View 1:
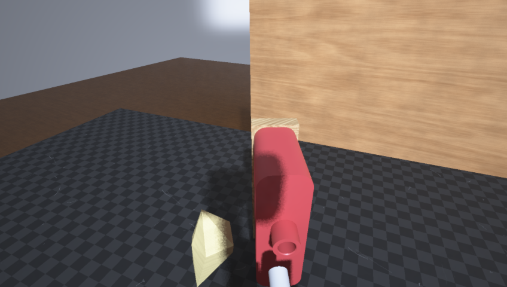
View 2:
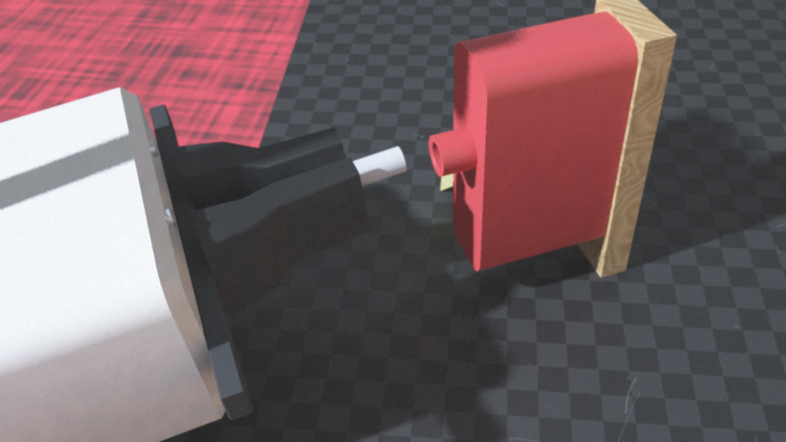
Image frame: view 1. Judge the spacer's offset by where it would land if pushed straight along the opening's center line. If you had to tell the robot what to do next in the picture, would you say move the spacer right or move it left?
I'd say move it right.
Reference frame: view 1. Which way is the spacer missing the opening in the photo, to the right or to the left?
It's missing it to the left.
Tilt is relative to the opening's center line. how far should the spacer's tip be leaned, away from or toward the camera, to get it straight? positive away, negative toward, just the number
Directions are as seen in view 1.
+5°
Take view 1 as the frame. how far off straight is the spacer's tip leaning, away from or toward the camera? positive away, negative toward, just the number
-5°
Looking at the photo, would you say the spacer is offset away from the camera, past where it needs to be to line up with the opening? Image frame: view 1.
Yes
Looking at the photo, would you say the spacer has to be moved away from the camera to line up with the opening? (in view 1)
No
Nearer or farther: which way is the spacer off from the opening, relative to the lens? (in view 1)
Farther
